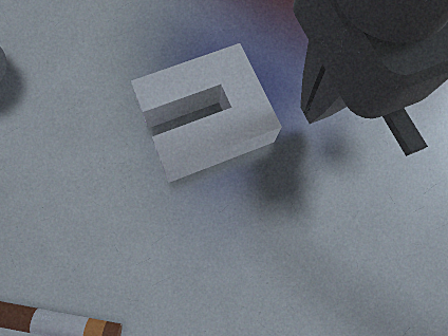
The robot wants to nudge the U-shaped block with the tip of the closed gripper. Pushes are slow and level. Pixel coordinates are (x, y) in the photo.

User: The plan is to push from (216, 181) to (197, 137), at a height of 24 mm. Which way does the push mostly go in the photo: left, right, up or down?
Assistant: up

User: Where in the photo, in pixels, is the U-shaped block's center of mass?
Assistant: (208, 110)

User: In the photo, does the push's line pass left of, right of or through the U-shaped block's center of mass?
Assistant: Left of it

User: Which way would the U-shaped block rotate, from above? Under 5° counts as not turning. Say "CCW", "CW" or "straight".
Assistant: CW
